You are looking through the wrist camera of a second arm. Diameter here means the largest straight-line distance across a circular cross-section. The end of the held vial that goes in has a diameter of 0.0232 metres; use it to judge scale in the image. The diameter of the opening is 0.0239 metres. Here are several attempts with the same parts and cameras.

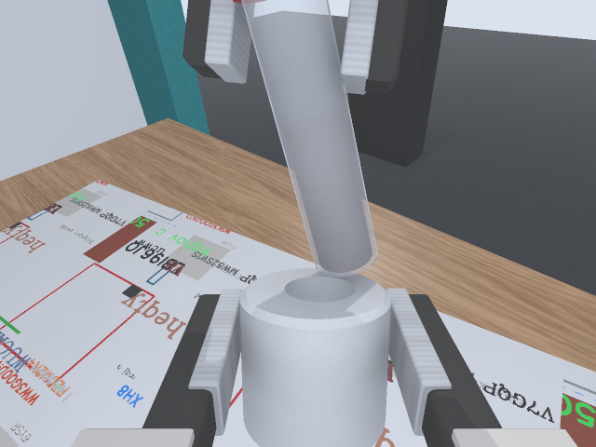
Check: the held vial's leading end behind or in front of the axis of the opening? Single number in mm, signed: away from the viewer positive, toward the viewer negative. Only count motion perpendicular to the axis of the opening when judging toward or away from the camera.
+13.3

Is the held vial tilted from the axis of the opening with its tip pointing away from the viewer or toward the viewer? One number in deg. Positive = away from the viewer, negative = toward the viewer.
+14

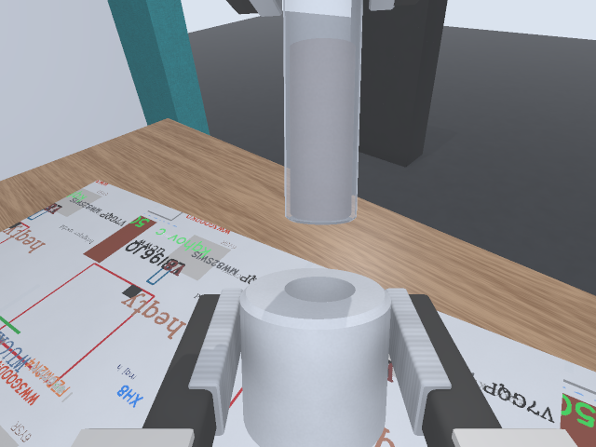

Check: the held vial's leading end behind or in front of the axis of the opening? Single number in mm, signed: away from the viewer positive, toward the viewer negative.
0.0

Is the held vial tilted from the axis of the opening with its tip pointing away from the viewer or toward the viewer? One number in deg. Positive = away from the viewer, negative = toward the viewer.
0

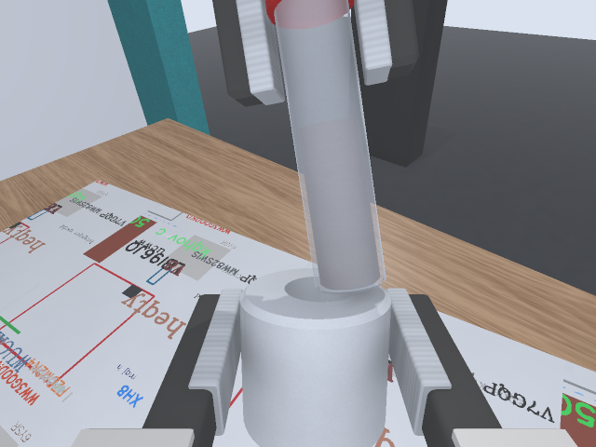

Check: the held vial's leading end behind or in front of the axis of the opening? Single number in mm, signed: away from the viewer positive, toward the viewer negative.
-1.3

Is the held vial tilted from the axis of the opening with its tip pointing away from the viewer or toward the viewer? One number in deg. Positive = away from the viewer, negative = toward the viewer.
-5

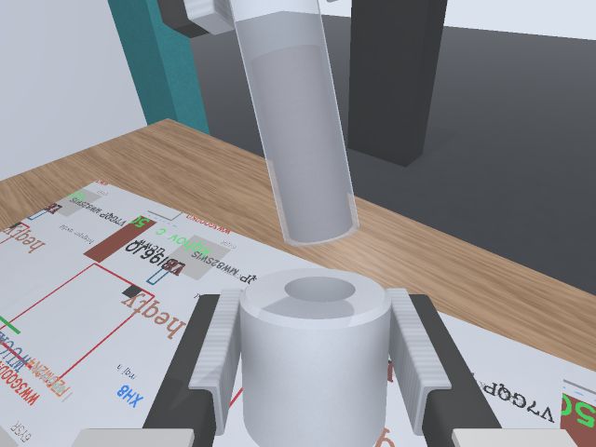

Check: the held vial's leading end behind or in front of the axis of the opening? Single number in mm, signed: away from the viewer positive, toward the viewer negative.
-8.2

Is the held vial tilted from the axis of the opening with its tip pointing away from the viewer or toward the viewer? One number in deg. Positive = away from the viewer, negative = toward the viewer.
+3

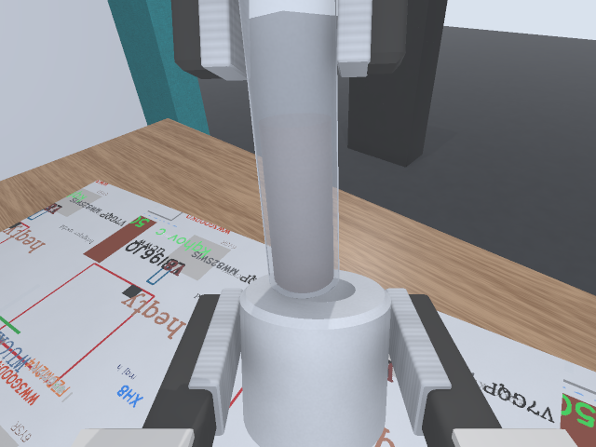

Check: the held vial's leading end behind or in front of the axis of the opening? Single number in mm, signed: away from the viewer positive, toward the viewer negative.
-1.6

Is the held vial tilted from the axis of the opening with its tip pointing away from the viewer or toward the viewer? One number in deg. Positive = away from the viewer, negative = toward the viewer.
+15

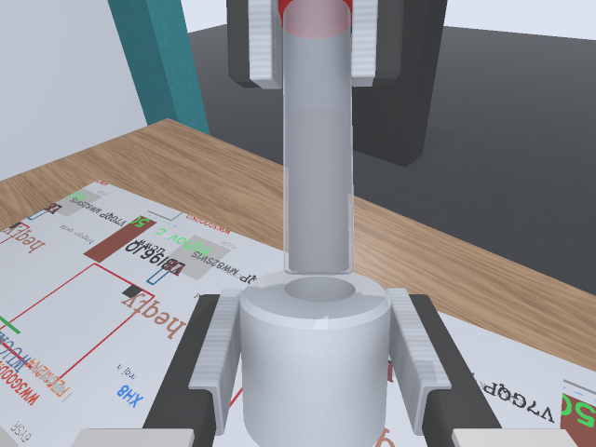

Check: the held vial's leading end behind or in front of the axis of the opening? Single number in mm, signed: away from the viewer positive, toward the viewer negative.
-2.5

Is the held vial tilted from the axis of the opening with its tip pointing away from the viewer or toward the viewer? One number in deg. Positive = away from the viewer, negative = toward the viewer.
-15

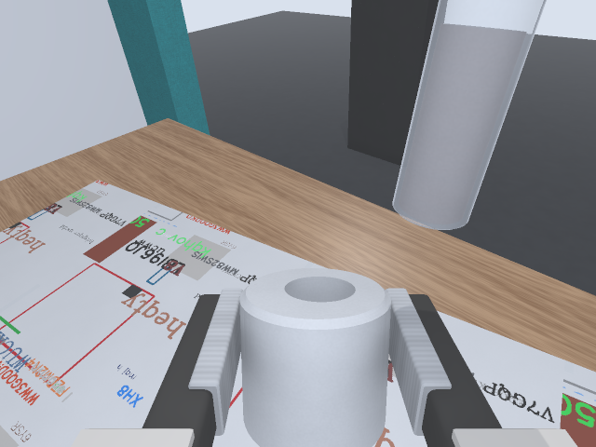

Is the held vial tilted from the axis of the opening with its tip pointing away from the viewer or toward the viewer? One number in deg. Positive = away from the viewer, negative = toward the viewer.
+18
